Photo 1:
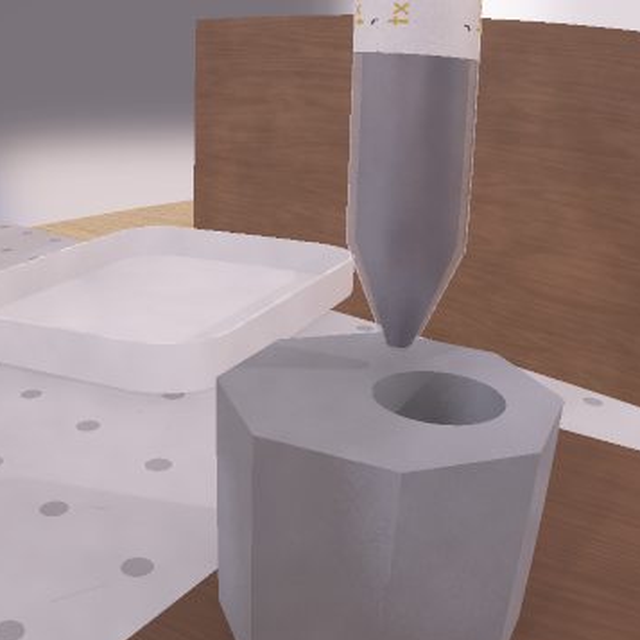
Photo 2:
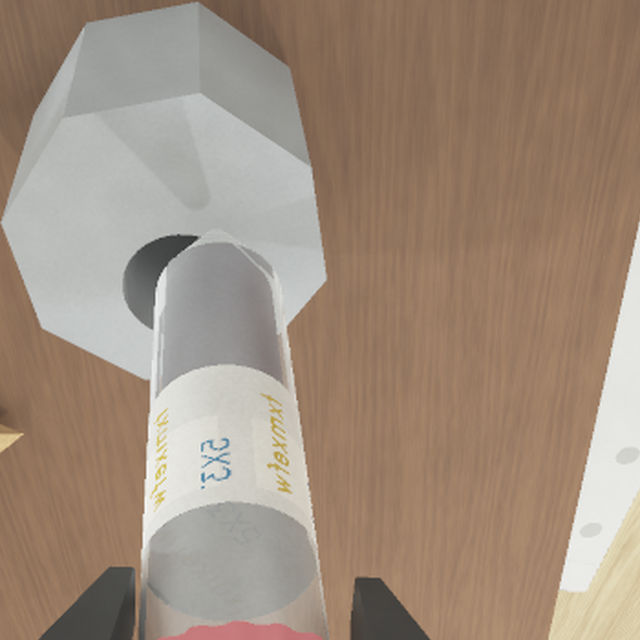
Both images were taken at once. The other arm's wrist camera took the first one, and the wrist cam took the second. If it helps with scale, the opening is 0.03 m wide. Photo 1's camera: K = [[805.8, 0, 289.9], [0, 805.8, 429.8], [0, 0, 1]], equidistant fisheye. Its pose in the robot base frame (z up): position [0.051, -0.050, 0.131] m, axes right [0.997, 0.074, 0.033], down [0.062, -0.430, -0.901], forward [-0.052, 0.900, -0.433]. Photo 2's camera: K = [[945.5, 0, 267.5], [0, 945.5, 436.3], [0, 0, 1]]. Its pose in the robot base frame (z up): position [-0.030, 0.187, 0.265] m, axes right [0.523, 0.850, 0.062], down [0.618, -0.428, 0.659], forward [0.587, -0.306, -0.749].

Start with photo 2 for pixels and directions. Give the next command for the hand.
Shift the grasped sample tube 8.3 mm to the left and 15.9 mm away from the viewer. Then slide it straight in.
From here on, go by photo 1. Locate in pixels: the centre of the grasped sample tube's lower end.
(398, 346)
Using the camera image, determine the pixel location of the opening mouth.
(439, 396)
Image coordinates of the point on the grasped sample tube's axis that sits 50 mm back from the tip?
(412, 132)
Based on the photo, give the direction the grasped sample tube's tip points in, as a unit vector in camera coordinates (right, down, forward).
[-0.02, 0.90, 0.43]
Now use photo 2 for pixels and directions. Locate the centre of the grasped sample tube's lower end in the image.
(216, 242)
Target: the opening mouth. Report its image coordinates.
(182, 288)
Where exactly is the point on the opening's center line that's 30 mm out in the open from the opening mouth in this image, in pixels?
(182, 360)
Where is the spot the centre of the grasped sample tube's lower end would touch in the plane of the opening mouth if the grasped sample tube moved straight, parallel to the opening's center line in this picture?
(216, 231)
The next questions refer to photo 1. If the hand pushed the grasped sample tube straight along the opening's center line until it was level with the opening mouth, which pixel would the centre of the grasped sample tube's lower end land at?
(396, 368)
